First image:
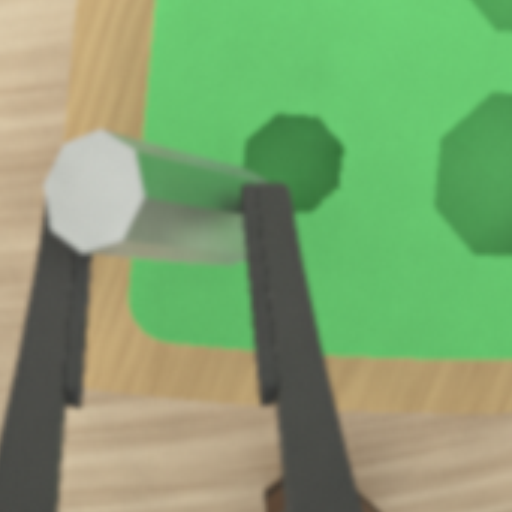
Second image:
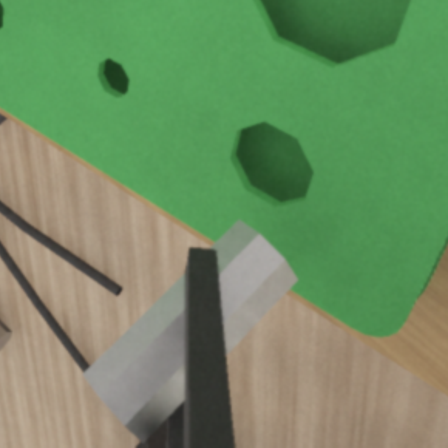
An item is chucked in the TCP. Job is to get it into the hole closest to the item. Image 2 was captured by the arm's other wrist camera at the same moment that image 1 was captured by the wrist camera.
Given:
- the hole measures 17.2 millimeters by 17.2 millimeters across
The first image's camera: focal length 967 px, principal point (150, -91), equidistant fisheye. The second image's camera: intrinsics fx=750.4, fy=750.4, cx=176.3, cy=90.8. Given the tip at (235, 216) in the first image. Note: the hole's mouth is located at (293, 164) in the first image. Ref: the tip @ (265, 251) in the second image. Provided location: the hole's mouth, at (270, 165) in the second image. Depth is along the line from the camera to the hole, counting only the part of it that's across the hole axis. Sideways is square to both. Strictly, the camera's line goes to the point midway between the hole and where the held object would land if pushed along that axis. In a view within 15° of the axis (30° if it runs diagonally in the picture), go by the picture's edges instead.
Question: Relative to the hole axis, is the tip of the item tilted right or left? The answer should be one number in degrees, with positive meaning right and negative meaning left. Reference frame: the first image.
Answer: 29
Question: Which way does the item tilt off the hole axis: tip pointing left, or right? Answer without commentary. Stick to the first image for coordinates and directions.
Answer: right
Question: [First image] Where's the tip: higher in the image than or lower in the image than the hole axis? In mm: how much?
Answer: 7.0 mm lower
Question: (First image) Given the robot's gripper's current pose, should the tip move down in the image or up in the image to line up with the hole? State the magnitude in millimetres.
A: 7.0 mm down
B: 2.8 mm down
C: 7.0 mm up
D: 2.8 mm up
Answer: C
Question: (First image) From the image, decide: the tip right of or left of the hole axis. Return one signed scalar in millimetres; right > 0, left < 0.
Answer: -10.1
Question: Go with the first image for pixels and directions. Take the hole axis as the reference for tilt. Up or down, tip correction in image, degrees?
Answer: Up 13°
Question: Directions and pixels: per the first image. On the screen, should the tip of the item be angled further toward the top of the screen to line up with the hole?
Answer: Yes
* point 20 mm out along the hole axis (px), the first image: (303, 180)
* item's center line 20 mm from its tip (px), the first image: (168, 205)
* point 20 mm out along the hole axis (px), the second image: (213, 215)
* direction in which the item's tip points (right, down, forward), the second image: [0.72, -0.65, 0.25]
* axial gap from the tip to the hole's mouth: 11.3 mm
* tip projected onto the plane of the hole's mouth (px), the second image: (294, 221)
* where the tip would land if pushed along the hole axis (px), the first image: (234, 205)
